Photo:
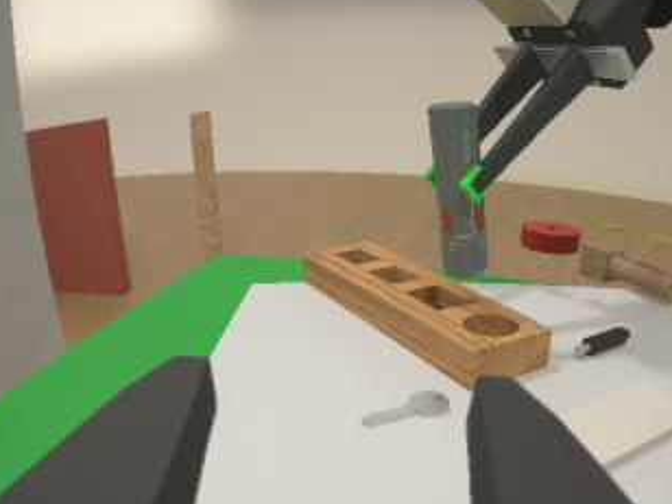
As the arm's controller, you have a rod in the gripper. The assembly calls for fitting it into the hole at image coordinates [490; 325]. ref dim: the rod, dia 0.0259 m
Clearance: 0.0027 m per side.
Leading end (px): [465, 270]
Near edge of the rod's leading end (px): [465, 276]
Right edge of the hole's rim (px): [519, 327]
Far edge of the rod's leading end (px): [466, 264]
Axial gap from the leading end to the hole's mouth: 20.8 mm
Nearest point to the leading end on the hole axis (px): [493, 289]
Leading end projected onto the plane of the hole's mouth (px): [464, 303]

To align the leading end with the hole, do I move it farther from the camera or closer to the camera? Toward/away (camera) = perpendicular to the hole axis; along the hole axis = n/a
Closer

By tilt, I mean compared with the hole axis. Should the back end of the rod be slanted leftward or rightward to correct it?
It should be slanted rightward.

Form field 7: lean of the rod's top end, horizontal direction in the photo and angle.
Left, 6°

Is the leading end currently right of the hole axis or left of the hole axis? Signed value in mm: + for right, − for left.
-15.9
